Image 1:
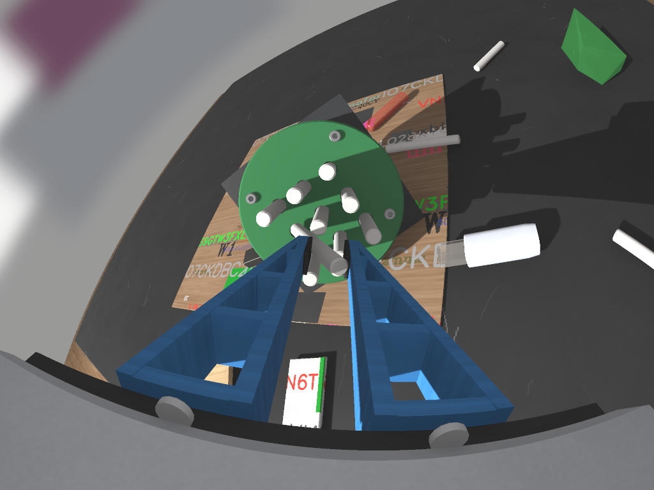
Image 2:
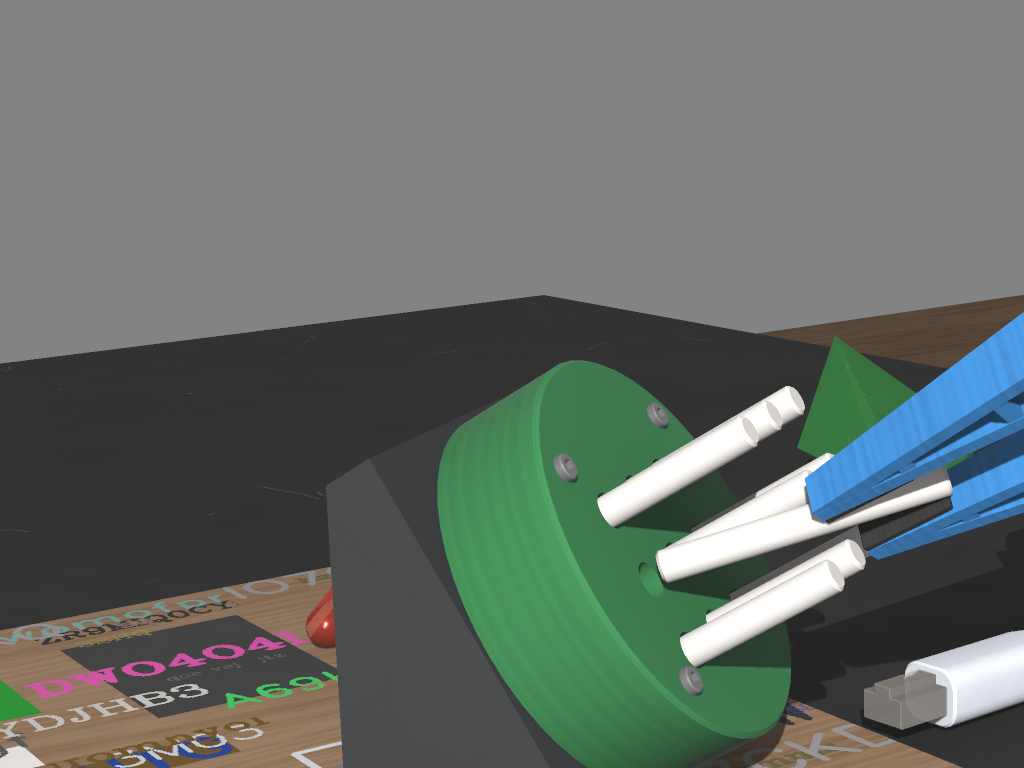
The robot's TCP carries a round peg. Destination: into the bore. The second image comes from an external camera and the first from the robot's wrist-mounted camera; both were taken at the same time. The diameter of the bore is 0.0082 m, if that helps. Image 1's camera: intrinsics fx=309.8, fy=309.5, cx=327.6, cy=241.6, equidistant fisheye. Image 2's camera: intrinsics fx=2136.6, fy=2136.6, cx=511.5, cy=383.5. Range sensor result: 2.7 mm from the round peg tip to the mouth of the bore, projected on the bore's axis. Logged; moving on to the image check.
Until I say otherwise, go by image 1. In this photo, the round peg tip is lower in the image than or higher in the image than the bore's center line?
higher
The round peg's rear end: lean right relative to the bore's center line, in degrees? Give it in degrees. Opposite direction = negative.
21
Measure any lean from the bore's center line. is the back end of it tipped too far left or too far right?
right
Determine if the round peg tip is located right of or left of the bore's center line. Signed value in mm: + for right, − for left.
0
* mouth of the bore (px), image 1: (297, 230)
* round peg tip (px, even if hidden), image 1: (296, 229)
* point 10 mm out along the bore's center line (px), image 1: (294, 235)
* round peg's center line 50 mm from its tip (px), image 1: (329, 258)
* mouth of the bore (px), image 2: (651, 580)
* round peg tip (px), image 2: (659, 567)
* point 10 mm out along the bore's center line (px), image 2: (690, 558)
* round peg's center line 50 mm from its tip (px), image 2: (897, 493)
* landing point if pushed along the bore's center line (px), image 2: (649, 573)
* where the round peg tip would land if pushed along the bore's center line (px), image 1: (297, 228)
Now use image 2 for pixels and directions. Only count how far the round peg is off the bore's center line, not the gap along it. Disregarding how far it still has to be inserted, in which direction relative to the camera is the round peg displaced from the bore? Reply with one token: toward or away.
away
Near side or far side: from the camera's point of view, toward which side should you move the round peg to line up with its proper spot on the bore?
Near side
